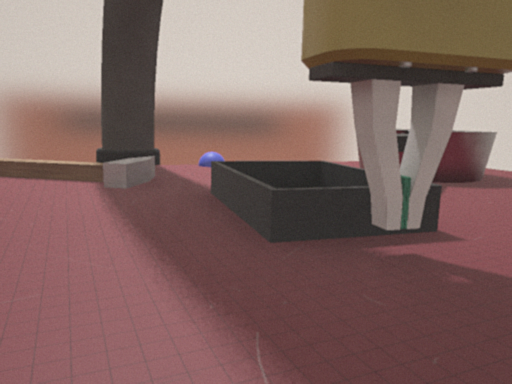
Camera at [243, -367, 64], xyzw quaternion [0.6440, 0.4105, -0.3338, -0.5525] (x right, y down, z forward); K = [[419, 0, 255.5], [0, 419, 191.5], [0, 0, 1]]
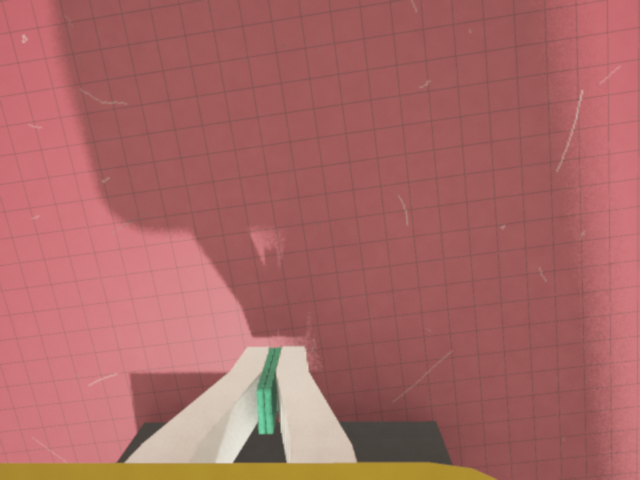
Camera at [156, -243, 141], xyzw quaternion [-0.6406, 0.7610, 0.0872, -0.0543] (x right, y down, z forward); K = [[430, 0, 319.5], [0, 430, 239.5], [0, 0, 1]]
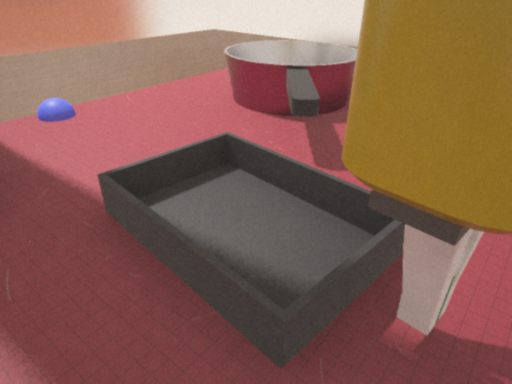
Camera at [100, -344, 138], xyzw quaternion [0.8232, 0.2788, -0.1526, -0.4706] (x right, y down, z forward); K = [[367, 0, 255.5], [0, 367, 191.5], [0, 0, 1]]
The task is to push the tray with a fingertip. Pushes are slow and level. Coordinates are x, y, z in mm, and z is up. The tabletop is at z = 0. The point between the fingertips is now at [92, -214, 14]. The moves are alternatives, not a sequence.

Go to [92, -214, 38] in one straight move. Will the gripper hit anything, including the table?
No.

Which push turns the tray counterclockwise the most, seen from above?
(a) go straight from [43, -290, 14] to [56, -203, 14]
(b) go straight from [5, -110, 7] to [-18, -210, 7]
(a)

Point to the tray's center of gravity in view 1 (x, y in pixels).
[303, 197]

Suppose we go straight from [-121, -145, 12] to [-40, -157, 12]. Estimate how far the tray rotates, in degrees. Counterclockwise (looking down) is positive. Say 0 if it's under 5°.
-12

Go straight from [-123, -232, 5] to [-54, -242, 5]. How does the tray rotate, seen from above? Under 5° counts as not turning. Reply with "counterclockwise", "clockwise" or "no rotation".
counterclockwise

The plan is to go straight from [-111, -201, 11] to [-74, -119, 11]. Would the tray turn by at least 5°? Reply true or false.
true

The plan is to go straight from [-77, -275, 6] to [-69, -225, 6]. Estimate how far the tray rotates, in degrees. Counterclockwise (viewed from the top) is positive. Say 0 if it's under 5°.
-15
